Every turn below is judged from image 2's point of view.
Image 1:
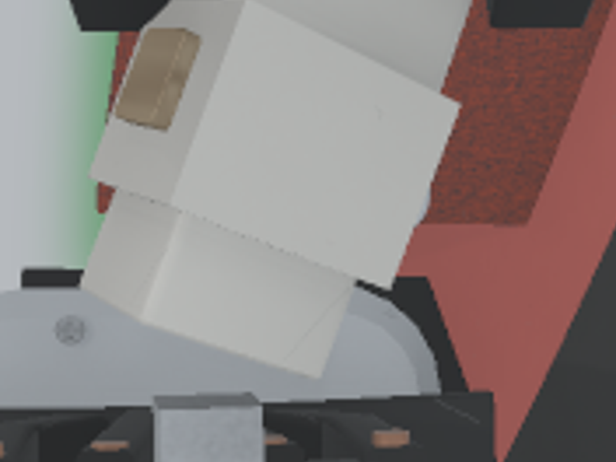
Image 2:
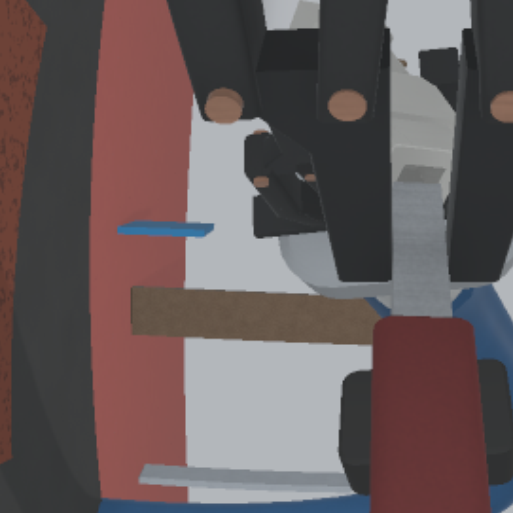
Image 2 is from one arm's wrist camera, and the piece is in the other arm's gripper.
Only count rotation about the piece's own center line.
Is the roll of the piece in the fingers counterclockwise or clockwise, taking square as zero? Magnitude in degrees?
32° clockwise
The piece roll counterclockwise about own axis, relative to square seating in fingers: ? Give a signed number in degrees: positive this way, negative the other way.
-32
